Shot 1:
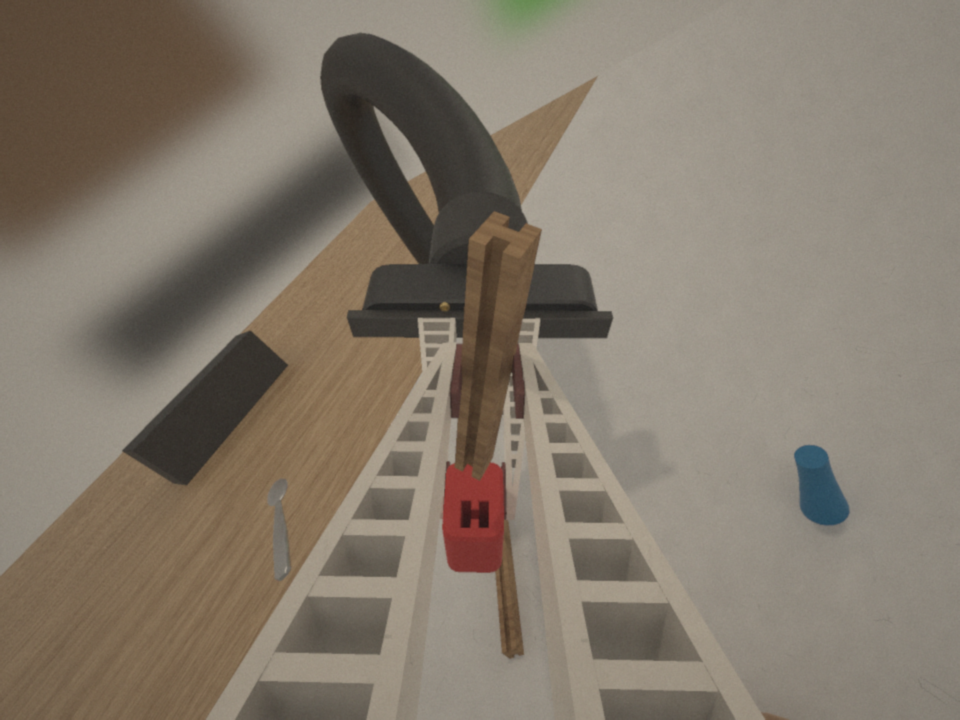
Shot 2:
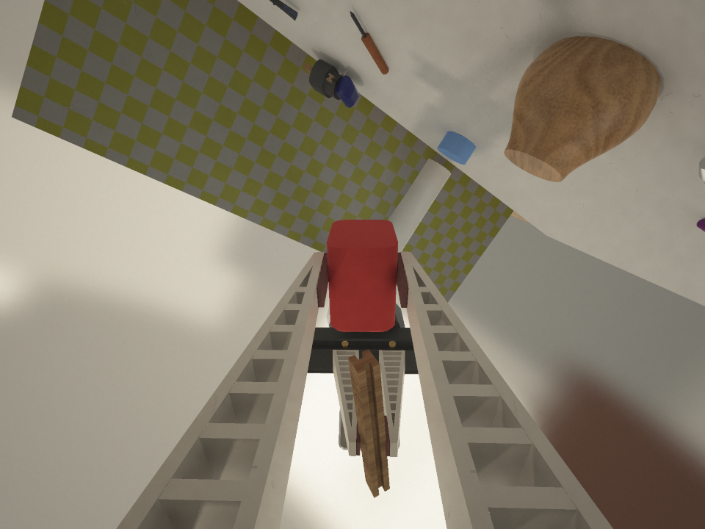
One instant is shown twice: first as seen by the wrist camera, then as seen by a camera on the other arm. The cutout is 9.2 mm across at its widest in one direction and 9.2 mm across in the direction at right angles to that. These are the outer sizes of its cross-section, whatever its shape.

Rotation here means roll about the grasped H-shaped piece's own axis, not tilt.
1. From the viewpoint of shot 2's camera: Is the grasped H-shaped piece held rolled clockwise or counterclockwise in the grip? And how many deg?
Counterclockwise, 27°

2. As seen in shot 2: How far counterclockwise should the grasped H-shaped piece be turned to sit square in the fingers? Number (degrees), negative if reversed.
-27

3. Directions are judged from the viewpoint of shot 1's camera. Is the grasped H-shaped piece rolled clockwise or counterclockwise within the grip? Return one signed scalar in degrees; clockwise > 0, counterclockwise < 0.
27

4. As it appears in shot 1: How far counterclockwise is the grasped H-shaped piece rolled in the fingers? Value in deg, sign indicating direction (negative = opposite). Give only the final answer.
-27
